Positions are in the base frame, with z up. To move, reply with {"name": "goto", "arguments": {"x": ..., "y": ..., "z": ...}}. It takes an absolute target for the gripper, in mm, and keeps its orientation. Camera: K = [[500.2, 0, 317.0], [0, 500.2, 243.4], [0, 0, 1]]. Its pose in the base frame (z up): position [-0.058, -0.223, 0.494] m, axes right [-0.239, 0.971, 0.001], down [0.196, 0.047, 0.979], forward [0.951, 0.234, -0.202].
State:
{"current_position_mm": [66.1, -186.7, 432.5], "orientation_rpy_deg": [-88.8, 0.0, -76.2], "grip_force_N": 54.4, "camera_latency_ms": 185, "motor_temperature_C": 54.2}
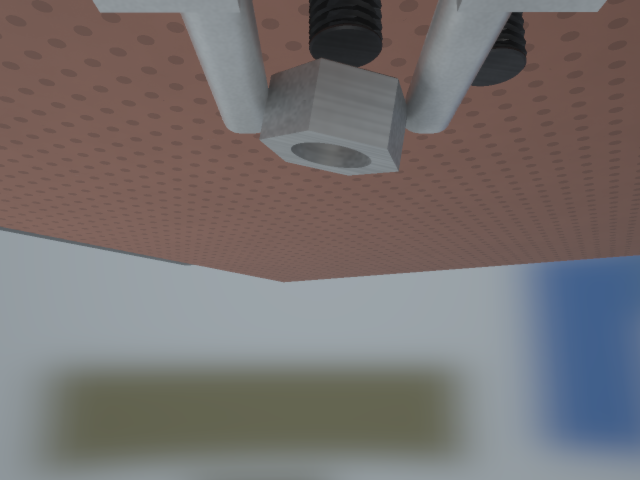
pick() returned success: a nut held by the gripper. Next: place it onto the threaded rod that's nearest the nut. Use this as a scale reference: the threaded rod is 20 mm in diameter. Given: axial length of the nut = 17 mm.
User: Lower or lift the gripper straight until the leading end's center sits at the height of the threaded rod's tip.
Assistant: {"name": "goto", "arguments": {"x": 66.1, "y": -186.7, "z": 420.2}}

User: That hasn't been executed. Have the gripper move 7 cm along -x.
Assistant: {"name": "goto", "arguments": {"x": -3.9, "y": -186.7, "z": 432.5}}
